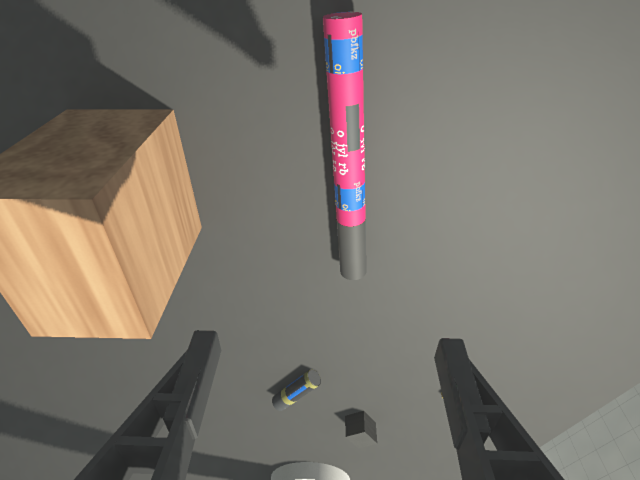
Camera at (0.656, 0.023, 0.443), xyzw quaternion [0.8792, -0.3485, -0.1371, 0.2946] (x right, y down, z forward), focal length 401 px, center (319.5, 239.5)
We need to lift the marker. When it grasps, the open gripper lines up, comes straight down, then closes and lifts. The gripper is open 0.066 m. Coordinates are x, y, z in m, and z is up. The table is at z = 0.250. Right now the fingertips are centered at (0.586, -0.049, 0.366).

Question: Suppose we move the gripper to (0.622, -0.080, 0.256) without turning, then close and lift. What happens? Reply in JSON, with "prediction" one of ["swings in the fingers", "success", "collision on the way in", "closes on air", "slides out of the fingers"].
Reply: {"prediction": "collision on the way in"}

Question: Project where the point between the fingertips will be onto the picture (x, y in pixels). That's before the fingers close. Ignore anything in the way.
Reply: (424, 169)

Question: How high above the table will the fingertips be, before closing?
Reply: 0.006 m

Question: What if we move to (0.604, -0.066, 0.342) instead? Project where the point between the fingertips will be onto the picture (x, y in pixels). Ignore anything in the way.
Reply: (400, 290)

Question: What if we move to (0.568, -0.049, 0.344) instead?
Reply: (293, 315)
